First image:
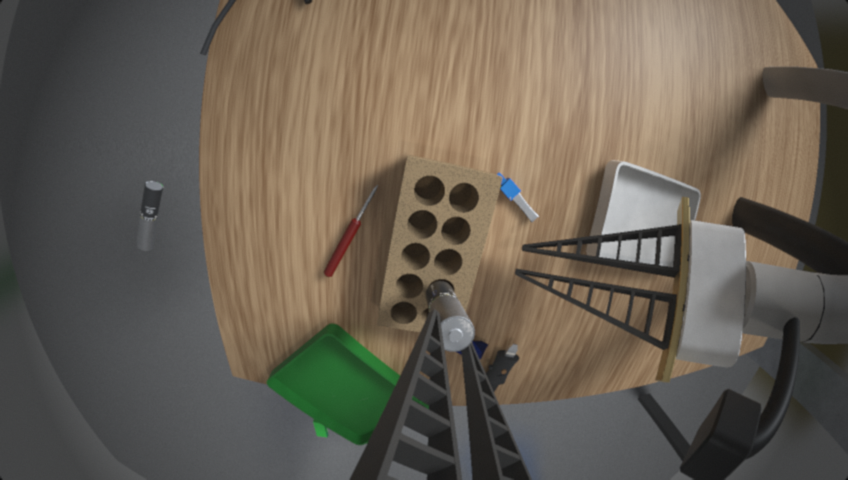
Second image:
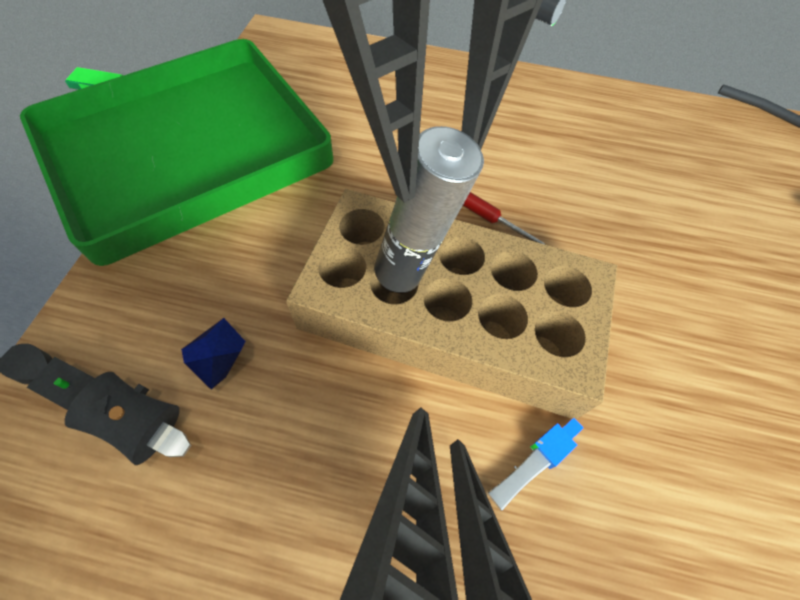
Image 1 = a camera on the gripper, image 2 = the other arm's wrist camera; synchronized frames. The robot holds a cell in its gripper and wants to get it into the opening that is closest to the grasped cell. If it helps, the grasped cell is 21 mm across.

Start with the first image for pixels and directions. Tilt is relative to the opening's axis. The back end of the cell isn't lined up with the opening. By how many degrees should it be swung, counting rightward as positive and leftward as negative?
-4°
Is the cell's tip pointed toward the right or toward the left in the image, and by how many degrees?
Toward the left, 4°
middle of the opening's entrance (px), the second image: (394, 283)
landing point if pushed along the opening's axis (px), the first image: (438, 290)
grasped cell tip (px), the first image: (439, 294)
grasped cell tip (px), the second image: (398, 270)
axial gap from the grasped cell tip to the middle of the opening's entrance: 7.4 mm
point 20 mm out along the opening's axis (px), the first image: (443, 304)
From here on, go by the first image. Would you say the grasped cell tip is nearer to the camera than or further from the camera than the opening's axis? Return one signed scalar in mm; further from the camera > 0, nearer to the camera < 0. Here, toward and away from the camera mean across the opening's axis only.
-1.5
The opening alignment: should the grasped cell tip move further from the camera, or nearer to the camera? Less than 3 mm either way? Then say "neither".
neither
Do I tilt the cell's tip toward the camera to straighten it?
Yes.
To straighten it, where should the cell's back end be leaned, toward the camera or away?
It should be leaned away from the camera.
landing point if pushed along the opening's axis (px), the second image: (397, 279)
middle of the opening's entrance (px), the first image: (440, 291)
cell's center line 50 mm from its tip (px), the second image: (430, 196)
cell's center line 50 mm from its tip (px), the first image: (449, 320)
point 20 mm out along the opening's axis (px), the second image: (395, 257)
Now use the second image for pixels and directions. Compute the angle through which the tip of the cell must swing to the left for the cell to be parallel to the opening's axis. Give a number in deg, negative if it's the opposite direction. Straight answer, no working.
-11
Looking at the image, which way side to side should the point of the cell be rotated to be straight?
Right
